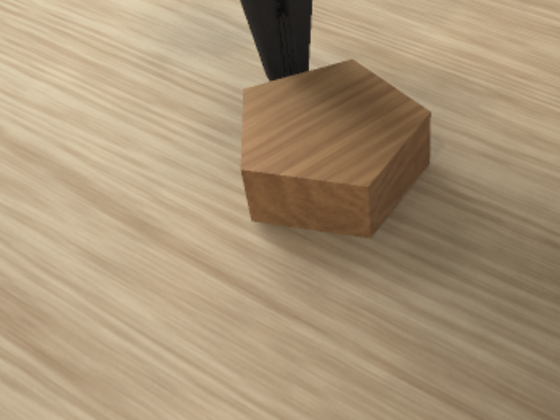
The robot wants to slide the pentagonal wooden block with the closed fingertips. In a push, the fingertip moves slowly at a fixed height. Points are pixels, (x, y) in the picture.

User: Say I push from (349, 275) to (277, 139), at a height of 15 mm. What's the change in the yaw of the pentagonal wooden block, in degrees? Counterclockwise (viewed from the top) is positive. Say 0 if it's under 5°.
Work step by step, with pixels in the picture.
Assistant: In the picture, it goes mostly up.
The center of mass is at (329, 146). Projected to the push's height, it's at (329, 139).
The push's line passes left of the center of mass.
Pushing up, left of the center of mass, turns it clockwise.
Answer: -33
